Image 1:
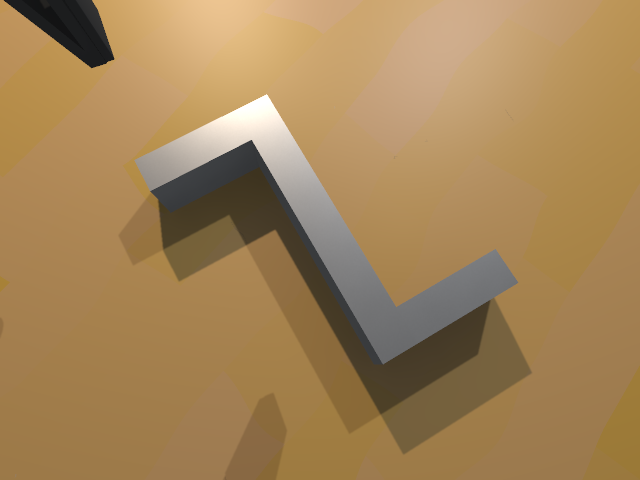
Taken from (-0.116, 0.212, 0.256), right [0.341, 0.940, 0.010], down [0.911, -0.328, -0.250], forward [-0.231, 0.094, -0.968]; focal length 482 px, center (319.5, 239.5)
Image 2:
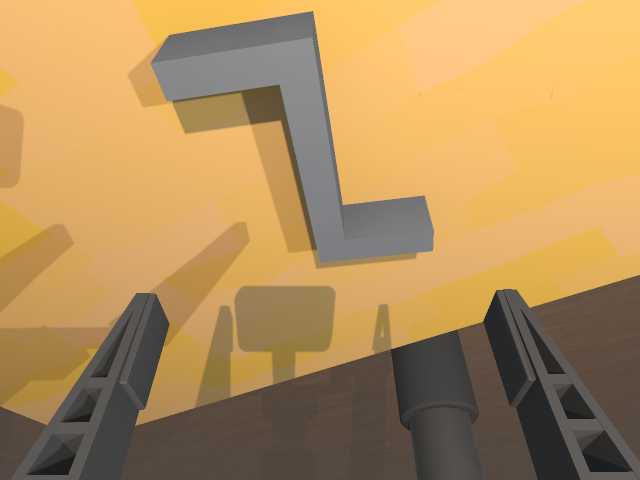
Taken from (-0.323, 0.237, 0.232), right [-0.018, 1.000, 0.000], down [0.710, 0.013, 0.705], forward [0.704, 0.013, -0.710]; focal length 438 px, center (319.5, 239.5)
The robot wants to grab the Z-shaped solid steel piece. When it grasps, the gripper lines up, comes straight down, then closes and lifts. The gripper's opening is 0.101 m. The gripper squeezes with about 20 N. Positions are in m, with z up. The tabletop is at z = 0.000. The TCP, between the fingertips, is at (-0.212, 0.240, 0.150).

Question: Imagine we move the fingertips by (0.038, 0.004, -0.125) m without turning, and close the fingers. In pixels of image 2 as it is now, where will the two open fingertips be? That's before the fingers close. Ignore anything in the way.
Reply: (241, 172) and (417, 169)

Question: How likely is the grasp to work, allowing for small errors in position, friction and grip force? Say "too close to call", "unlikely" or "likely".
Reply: too close to call

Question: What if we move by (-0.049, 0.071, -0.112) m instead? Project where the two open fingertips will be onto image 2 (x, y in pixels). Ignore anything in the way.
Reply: (376, 21) and (620, 17)

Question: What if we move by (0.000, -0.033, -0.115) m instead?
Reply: (154, 119) and (358, 116)
